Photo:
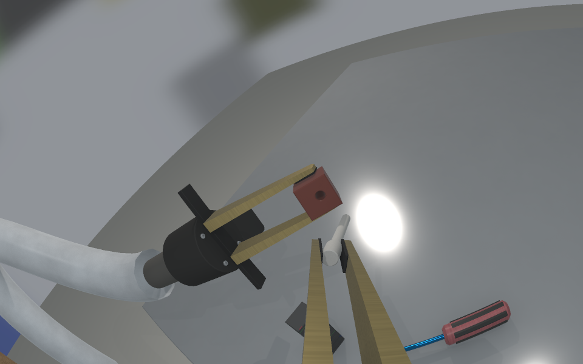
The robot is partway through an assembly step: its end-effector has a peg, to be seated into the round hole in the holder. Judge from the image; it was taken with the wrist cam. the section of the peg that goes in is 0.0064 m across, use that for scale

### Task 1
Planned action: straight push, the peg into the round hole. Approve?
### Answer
No. Swing the peg's rear end 14° to the right and 9° further from the camera, pivoting on its leading end. Shift the peg 13.3 mm to the left and 21.3 mm nearer to the camera. Then push it straight in.
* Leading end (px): (346,218)
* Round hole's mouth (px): (320,195)
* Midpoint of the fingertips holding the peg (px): (330,246)
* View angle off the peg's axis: 21°
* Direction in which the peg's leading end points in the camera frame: [0.31, -0.21, 0.93]
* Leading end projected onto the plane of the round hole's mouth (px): (345,216)
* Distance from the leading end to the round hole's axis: 25.1 mm
